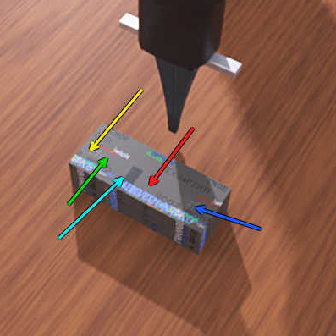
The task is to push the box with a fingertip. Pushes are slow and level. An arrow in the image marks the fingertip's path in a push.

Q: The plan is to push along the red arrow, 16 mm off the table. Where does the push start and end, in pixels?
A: From (192, 128) to (150, 184)

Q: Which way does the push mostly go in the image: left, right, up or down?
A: down

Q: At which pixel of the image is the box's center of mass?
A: (149, 187)

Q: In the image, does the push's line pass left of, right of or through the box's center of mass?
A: Through it

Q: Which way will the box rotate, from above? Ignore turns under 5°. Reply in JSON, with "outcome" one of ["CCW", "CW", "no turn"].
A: {"outcome": "no turn"}
